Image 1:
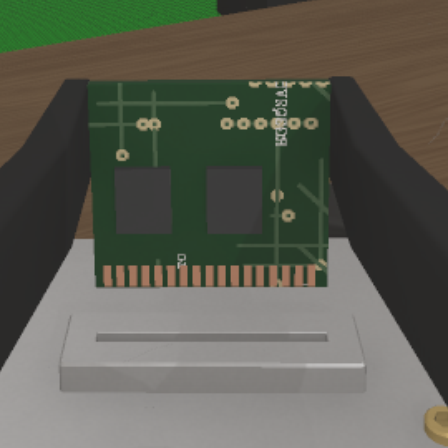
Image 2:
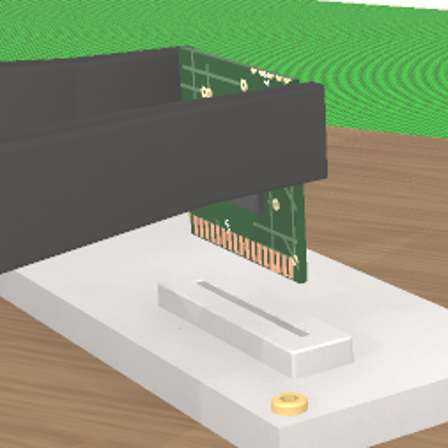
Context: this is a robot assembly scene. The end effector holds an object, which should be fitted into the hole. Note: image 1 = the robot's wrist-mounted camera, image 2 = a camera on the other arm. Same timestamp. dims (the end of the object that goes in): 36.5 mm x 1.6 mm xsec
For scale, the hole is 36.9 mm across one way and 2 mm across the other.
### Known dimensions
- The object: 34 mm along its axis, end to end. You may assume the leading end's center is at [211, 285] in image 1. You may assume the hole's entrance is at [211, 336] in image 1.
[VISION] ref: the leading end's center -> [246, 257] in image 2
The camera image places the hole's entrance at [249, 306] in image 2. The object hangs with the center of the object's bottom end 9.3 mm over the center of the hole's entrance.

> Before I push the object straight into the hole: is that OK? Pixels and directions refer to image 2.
Yes. It's lined up and straight, so push it straight in.
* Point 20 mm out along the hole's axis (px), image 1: [210, 222]
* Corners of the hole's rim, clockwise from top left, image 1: [97, 332], [326, 332], [327, 341], [96, 340]
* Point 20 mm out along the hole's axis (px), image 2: [243, 198]
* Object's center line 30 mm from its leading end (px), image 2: [237, 87]
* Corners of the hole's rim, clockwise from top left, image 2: [193, 281], [203, 279], [311, 333], [301, 336]
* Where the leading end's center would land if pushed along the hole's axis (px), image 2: [249, 306]
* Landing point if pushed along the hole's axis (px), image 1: [211, 337]
